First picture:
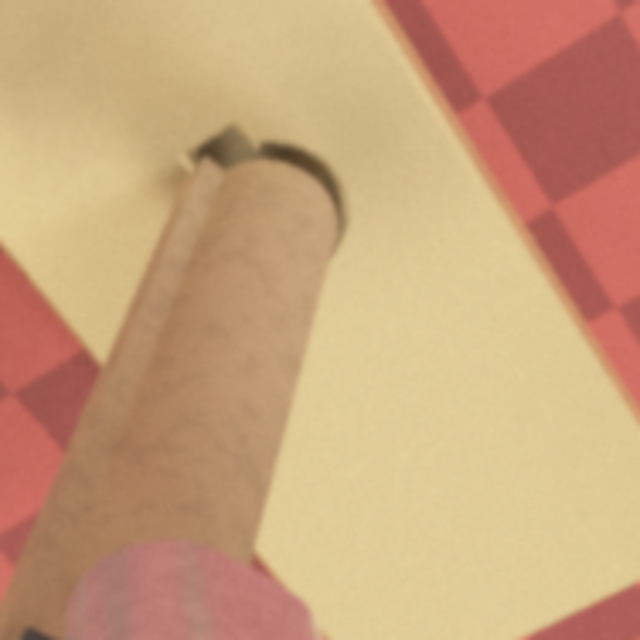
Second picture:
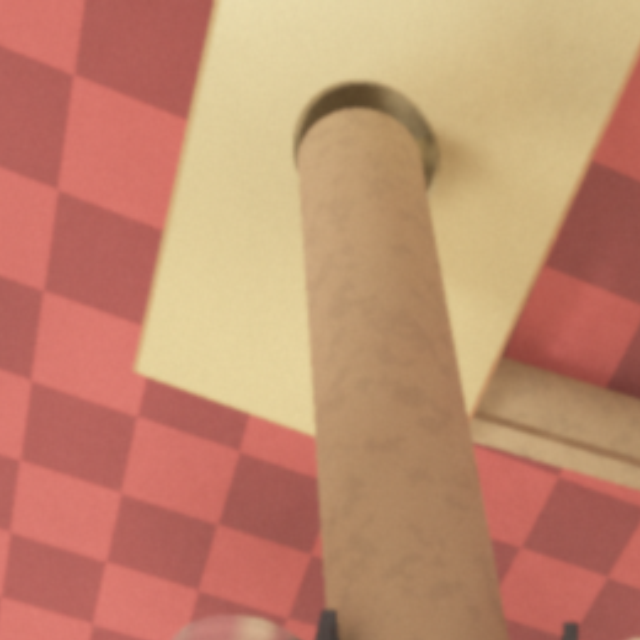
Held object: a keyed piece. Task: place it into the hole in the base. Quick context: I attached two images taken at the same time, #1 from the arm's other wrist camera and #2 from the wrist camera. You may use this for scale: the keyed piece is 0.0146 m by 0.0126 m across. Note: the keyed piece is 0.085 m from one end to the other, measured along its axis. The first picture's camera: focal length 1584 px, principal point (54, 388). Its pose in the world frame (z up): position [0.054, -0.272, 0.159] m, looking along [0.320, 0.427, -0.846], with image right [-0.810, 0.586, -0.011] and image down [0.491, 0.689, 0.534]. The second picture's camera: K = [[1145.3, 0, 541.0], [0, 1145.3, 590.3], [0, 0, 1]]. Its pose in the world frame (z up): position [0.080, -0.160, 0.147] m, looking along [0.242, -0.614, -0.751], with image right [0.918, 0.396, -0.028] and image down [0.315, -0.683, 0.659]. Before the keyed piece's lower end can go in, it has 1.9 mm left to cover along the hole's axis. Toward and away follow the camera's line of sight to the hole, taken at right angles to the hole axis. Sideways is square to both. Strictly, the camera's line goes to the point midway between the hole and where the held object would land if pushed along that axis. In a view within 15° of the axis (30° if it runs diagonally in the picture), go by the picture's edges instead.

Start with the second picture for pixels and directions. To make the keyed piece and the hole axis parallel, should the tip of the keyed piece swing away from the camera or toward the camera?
away

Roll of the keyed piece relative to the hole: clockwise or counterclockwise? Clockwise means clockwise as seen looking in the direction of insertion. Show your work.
Across its tip, its midline runs from (298, 168) to (420, 164)
Matched to the hole, that would run from (300, 148) to (417, 183)
So it's rolled about 20° counterclockwise
Answer: counterclockwise

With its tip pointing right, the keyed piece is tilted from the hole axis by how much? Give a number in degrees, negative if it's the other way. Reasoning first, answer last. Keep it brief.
Tip at (360, 166)
50 mm back along its center line: (405, 528)
If it were straight, that would be at (255, 438)
The difference has a component of 176.0 px right
At about 13.89 px/mm, that's 176.0 / 13.89 = 12.7 mm
Its rear end leans asin(12.7 / 50) = 15° that way, so its tip points left
Answer: -15

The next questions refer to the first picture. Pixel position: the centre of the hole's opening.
(264, 218)

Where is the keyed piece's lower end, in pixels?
(267, 222)

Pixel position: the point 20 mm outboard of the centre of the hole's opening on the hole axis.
(289, 328)

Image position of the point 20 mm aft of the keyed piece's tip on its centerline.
(226, 345)

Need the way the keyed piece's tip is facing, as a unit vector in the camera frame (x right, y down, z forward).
[0.27, -0.57, 0.78]

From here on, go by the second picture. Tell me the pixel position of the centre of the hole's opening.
(366, 157)

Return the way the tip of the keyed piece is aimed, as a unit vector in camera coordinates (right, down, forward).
[-0.16, -0.78, 0.61]

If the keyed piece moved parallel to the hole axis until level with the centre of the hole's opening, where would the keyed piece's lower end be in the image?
(362, 159)

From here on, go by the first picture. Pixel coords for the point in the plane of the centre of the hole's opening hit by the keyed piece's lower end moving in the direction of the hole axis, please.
(264, 213)
